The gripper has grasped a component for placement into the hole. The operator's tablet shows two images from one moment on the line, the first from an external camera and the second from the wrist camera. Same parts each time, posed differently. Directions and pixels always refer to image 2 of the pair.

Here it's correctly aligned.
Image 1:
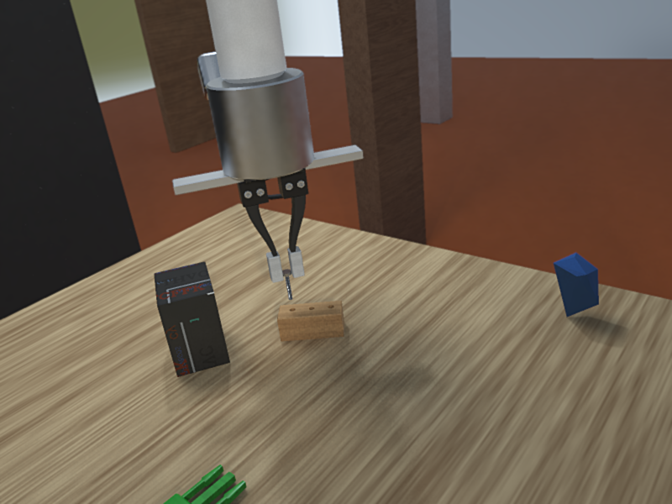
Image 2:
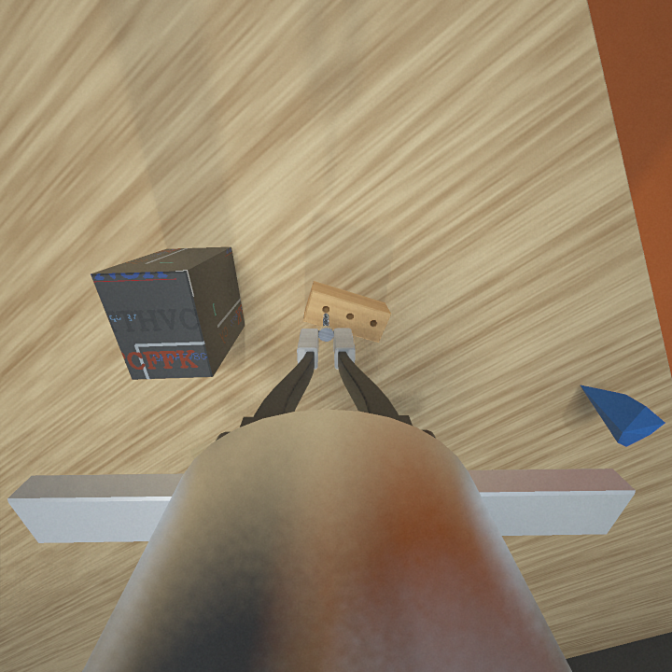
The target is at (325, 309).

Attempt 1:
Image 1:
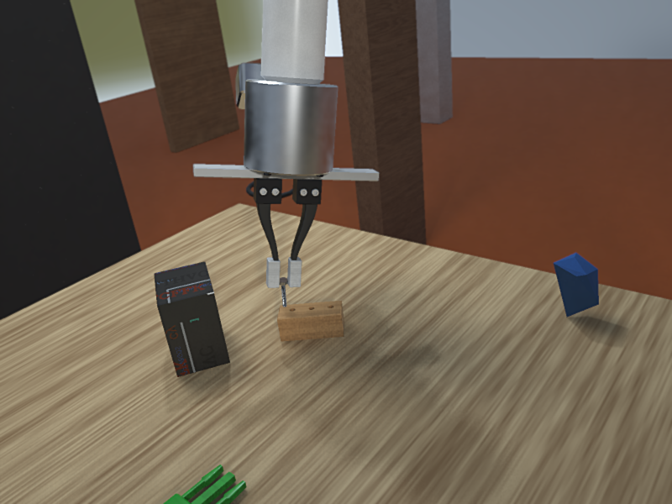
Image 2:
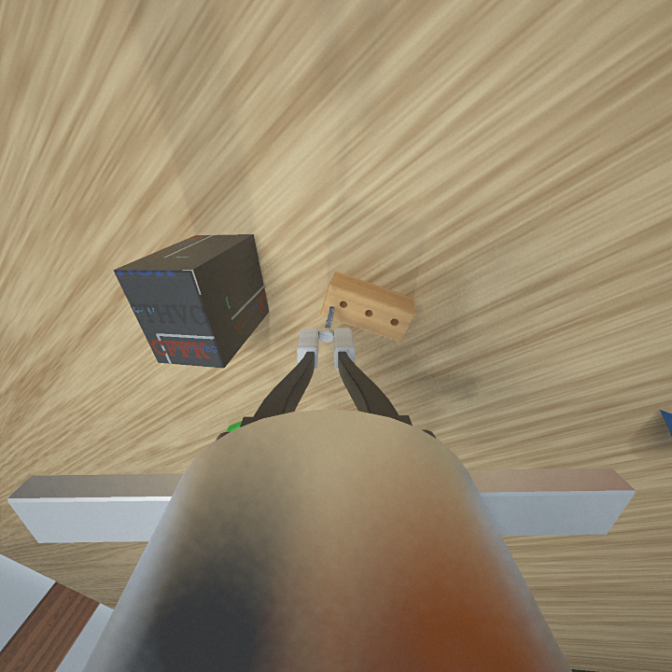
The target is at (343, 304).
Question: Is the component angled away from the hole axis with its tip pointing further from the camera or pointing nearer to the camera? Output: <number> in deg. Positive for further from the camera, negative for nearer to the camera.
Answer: -5
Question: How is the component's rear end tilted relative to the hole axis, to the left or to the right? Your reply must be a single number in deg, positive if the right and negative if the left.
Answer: +5
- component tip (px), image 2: (332, 308)
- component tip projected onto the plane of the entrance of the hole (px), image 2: (333, 304)
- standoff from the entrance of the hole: 5 mm
